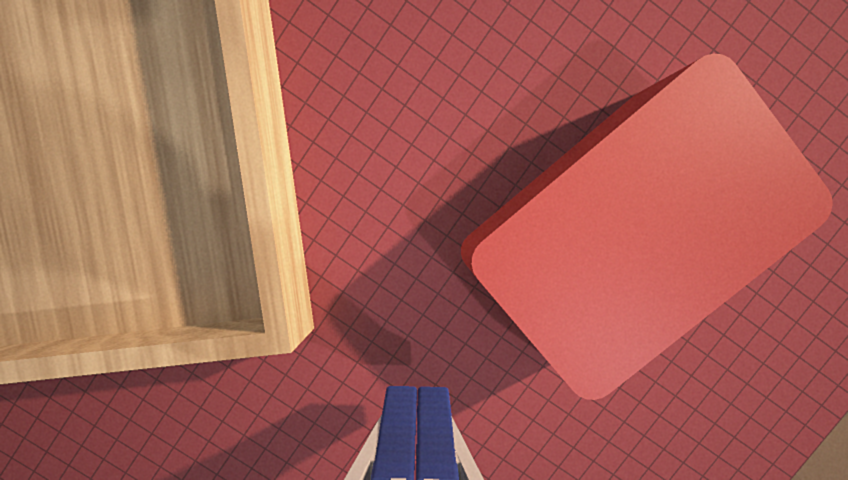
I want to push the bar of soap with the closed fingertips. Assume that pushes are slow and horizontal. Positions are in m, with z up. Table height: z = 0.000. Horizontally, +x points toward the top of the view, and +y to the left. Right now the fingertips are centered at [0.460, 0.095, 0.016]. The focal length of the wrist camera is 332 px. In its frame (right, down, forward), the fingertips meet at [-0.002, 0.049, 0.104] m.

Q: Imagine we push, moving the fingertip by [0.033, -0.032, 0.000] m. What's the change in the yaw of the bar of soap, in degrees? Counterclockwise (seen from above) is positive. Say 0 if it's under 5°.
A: 0

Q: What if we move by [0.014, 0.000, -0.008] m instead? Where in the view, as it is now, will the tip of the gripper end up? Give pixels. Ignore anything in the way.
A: [417, 345]

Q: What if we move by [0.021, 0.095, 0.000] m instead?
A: [105, 334]

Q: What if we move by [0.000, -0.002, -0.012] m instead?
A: [424, 378]

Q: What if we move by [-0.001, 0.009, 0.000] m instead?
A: [387, 402]

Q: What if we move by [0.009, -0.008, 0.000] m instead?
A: [443, 370]

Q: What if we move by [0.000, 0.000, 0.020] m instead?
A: [415, 442]
